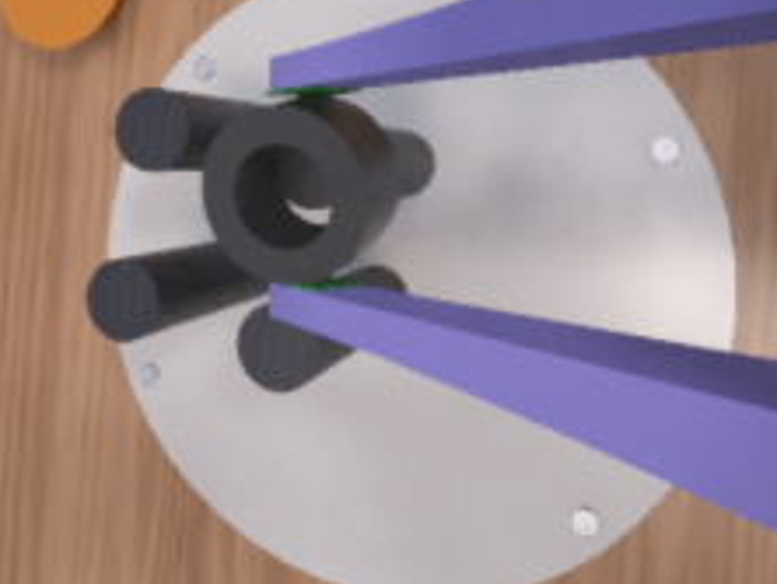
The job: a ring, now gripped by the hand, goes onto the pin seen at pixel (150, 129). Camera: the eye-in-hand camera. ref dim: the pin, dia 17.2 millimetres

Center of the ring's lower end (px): [322, 176]
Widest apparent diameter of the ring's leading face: 167 px
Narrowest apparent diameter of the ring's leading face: 149 px
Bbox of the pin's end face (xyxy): [114, 86, 188, 172]
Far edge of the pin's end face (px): [114, 128]
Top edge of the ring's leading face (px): [318, 93]
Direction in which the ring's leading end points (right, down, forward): [0.41, -0.19, 0.89]
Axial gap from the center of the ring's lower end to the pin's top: 4.0 mm
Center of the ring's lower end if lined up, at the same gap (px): [139, 128]

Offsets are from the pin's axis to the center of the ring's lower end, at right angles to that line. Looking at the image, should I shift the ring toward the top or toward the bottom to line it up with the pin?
Shift it toward the top of the image.

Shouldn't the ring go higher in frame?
Yes

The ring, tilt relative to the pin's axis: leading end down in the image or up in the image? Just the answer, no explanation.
Up

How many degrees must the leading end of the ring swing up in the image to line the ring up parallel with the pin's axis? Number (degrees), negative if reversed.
-11

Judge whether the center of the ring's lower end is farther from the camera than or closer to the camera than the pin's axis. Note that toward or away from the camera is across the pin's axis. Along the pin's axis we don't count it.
Closer

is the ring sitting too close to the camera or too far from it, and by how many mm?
too close to the camera, 38.5 mm

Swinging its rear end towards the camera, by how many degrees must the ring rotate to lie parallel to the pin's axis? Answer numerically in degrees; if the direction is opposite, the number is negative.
3
